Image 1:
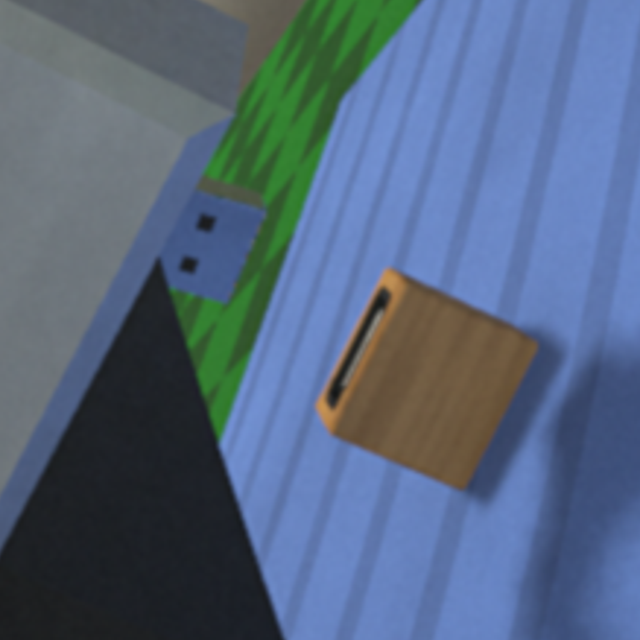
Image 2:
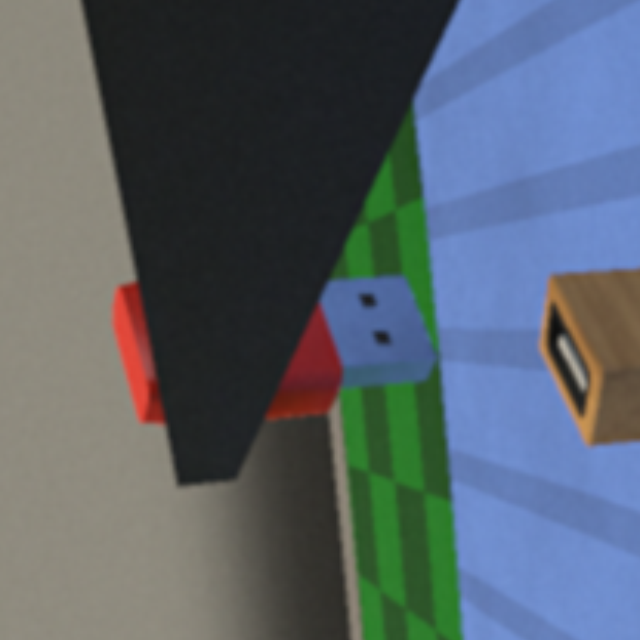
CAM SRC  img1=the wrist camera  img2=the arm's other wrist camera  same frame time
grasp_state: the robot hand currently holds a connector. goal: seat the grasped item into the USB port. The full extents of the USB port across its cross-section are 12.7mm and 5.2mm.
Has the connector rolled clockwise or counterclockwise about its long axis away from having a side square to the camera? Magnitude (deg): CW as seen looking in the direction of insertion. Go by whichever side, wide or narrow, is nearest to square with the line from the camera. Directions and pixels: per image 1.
Clockwise, 25 degrees

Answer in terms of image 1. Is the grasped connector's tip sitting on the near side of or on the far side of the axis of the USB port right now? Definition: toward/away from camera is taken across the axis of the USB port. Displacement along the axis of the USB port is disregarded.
Near side

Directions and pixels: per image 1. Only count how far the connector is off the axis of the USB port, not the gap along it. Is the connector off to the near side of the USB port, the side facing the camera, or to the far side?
near

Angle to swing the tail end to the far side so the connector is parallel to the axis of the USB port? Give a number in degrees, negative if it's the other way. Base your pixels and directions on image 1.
+6

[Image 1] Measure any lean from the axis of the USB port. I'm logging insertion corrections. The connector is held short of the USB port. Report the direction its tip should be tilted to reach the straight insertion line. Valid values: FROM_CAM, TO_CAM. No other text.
TO_CAM

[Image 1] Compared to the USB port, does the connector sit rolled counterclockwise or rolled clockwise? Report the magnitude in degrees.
Clockwise, 17 degrees

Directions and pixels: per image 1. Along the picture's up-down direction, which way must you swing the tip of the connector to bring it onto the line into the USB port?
Downward

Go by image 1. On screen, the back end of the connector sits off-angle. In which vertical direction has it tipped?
Down
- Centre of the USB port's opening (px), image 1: (358, 347)
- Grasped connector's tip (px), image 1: (245, 249)
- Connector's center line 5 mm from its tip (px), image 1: (201, 236)
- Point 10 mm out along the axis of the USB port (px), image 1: (278, 310)
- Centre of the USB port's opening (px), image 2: (567, 358)
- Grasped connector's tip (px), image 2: (416, 327)
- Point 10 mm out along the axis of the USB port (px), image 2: (484, 365)
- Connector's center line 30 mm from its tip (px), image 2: (160, 350)
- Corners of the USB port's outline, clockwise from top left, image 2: (553, 308), (587, 375), (581, 410), (548, 343)
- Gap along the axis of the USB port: 17 mm
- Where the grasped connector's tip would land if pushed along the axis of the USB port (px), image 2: (556, 315)
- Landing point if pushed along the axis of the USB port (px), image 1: (381, 313)

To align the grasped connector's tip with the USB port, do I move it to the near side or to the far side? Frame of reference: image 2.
Near side

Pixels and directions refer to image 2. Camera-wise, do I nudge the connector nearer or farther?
nearer
